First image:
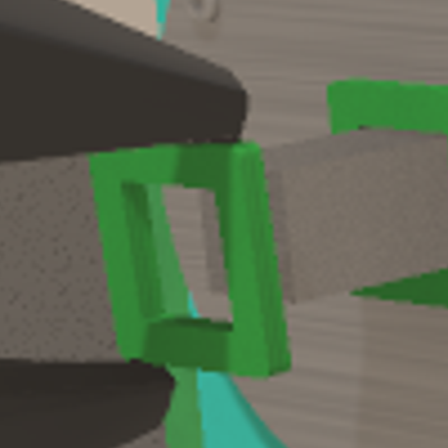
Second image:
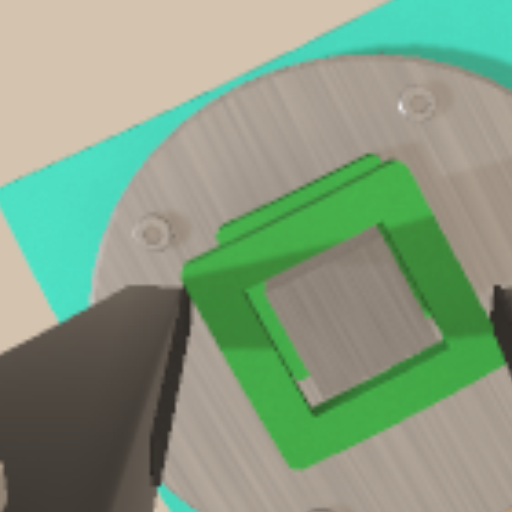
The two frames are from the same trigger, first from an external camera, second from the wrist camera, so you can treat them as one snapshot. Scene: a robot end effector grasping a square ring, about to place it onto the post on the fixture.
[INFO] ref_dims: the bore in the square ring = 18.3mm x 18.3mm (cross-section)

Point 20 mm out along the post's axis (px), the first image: (123, 258)
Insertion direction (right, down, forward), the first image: [0.66, -0.28, 0.70]
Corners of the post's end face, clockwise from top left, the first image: (195, 161), (281, 170), (295, 304), (209, 292)
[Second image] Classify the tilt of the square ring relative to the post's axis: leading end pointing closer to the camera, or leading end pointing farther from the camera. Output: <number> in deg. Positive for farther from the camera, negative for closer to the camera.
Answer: 2
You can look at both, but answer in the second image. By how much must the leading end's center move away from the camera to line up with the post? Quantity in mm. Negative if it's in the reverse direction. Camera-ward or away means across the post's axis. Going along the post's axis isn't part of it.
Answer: 4
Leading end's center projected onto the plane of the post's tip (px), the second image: (337, 291)
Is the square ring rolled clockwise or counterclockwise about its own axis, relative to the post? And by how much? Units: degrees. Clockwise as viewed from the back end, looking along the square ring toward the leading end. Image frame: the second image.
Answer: 0 deg
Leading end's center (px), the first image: (201, 249)
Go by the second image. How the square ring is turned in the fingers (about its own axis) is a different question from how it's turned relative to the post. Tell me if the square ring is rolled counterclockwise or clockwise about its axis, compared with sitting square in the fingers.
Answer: Counterclockwise
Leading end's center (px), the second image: (344, 313)
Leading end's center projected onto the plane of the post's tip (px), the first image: (267, 234)
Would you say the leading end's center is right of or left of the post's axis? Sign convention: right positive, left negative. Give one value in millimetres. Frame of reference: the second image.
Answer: -1
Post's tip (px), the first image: (245, 232)
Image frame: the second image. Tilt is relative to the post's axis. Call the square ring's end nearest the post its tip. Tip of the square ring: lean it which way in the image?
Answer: Right
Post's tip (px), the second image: (352, 319)
